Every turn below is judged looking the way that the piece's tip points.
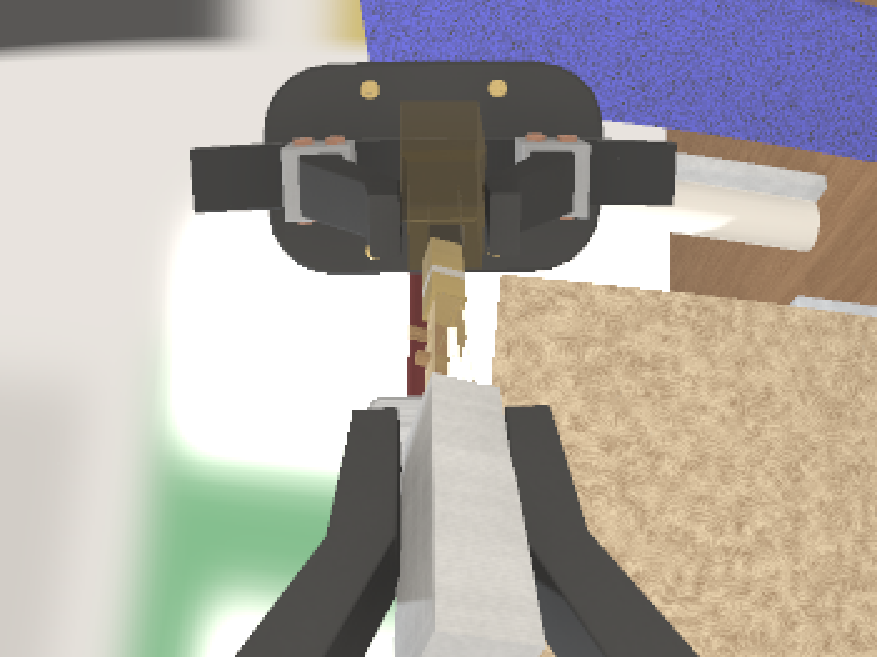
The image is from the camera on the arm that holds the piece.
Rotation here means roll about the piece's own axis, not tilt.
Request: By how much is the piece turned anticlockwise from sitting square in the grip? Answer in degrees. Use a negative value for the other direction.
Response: -17

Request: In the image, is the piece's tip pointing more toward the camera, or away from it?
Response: Away

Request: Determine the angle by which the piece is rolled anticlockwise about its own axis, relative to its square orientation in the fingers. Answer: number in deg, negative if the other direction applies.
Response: -17
